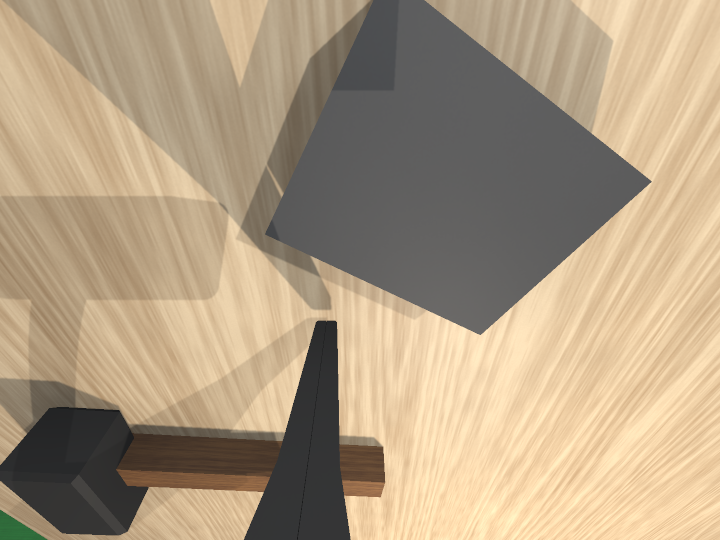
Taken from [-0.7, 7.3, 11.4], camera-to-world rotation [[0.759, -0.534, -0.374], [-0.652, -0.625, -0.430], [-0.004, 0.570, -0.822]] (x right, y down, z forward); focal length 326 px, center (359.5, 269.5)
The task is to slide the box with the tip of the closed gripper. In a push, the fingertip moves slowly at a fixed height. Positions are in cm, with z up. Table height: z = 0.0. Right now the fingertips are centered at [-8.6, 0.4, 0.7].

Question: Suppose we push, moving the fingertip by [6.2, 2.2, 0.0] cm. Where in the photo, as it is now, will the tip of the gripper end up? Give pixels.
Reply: [410, 208]

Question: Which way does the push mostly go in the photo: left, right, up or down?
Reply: up

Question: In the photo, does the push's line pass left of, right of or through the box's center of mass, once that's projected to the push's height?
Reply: Through it

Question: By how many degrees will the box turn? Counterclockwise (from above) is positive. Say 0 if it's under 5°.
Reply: 0

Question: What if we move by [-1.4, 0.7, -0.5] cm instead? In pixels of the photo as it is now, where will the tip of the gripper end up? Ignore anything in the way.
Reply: [296, 322]

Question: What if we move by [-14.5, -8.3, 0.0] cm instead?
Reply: [262, 481]

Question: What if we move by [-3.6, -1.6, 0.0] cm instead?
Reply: [297, 375]
